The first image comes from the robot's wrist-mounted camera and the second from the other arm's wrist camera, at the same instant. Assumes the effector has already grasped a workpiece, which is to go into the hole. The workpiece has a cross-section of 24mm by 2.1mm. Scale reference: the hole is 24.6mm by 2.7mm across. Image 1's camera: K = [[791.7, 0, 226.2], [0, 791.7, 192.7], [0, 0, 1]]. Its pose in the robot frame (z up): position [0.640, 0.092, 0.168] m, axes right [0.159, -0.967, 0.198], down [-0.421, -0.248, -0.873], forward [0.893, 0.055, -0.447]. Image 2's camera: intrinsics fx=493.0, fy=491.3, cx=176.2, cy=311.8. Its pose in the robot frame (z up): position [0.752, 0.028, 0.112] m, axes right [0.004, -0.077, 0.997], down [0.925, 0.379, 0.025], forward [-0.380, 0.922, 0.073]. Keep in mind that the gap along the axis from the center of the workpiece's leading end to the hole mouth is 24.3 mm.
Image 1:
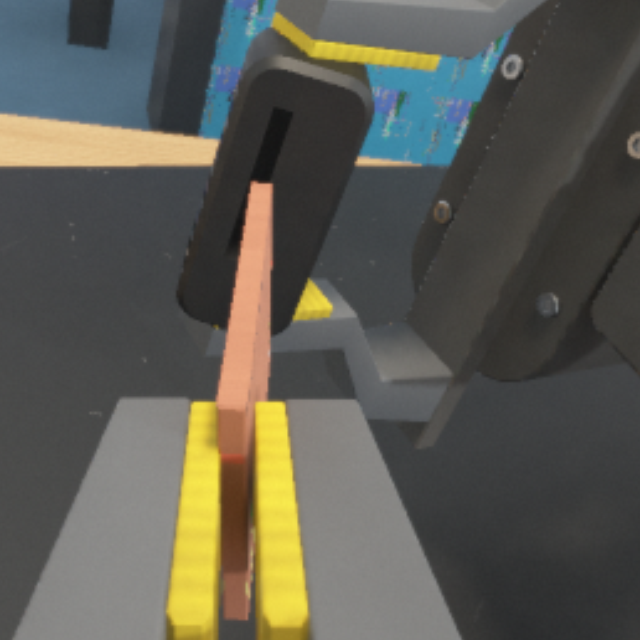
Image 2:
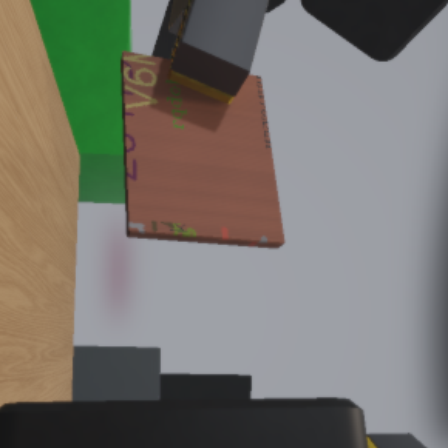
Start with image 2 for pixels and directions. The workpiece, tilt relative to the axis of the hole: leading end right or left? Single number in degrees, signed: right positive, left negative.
3
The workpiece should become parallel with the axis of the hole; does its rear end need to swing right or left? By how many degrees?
Right, 3°
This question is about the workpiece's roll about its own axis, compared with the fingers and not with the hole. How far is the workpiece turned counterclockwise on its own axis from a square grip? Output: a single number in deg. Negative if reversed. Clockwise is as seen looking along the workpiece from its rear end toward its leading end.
1
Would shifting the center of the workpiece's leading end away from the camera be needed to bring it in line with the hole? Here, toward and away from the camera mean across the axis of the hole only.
Yes
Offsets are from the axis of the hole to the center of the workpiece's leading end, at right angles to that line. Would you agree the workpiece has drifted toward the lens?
Yes
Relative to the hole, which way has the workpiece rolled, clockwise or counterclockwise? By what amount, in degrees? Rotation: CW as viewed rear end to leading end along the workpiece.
Counterclockwise, 17°
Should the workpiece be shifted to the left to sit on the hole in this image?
Yes
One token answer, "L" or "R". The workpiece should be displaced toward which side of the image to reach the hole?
L
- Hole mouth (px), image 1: (256, 188)
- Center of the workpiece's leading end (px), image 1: (261, 277)
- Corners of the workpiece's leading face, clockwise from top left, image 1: (251, 181), (272, 182), (269, 361), (252, 360)
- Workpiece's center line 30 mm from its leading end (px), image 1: (236, 502)
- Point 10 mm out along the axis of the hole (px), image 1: (252, 224)
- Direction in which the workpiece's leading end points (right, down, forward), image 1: [0.10, -0.49, 0.86]
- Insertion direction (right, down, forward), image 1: [0.09, -0.45, 0.89]
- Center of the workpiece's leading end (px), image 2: (208, 241)
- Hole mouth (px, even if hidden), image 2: (200, 410)
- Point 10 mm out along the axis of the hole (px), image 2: (198, 337)
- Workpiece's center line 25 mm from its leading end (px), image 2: (195, 102)
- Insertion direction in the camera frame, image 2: [0.01, 0.95, -0.31]
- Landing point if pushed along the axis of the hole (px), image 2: (214, 408)
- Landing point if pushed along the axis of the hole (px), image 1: (269, 180)
